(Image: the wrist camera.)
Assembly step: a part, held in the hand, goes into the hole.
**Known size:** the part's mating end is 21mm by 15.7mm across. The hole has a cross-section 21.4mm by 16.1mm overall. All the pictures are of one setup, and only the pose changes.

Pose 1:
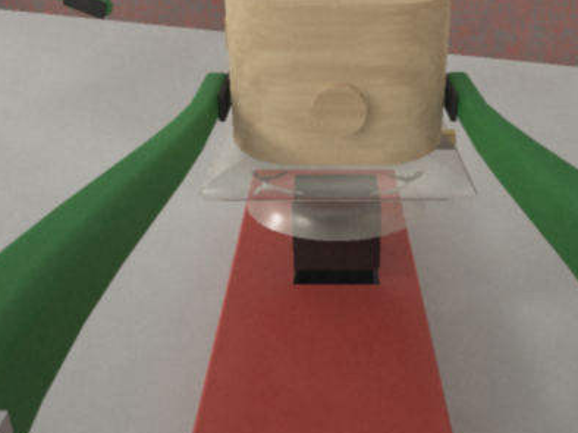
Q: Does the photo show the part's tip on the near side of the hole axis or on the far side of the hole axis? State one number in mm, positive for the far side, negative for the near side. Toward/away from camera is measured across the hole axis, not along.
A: 0.0

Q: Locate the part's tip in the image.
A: (336, 250)

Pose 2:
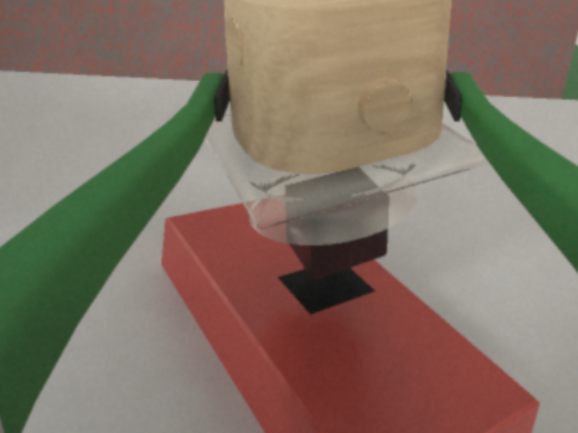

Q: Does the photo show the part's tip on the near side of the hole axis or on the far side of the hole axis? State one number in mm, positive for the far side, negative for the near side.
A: -2.7

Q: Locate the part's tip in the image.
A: (336, 250)

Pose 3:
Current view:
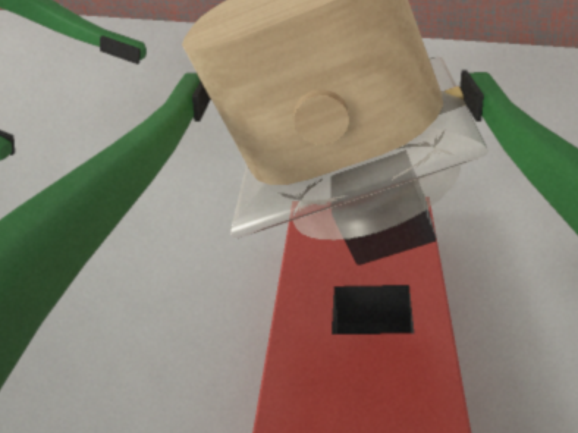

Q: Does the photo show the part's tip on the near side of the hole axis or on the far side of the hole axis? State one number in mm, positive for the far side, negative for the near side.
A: 3.9

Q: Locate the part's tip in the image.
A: (393, 233)

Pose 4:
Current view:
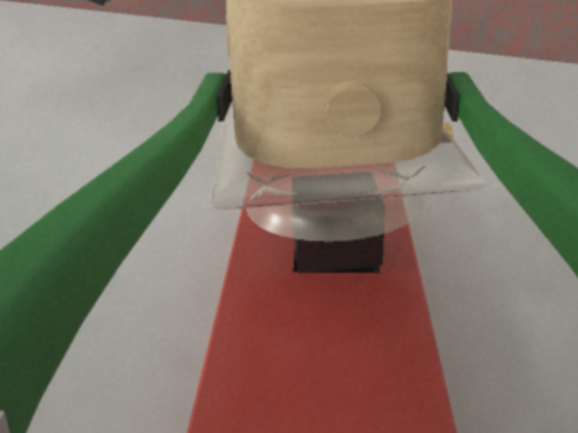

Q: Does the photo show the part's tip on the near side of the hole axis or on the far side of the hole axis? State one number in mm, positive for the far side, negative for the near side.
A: 0.0

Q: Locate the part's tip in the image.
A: (336, 250)

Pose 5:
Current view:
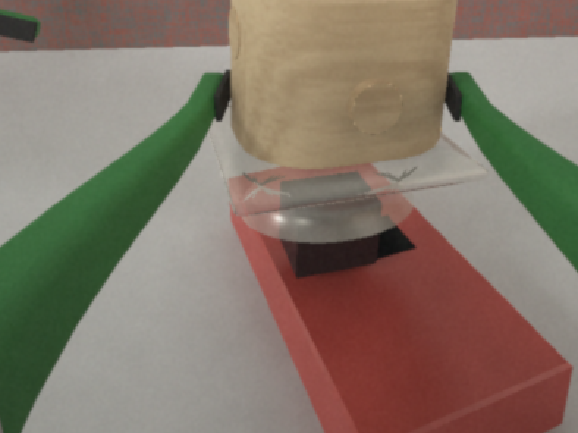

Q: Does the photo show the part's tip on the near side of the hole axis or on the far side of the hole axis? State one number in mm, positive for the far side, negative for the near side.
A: -9.5

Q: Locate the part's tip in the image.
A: (326, 252)

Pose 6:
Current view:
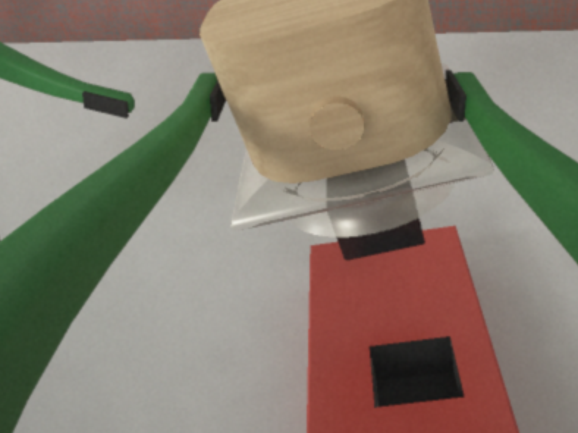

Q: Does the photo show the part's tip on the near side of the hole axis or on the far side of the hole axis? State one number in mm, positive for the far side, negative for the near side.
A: 22.4

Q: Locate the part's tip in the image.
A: (382, 231)

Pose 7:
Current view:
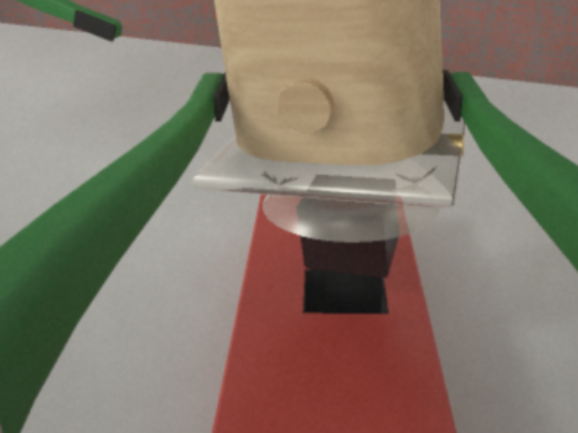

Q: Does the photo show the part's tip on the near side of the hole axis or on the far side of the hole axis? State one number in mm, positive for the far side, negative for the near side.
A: 0.2

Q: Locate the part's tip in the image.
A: (353, 253)

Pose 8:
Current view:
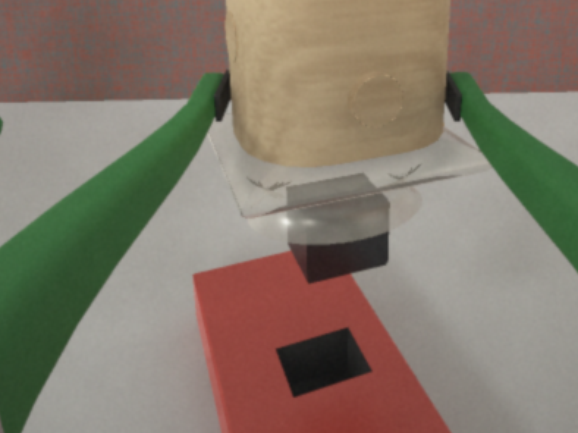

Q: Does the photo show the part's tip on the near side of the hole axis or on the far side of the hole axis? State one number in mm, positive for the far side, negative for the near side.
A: 3.2

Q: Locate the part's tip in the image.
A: (336, 256)
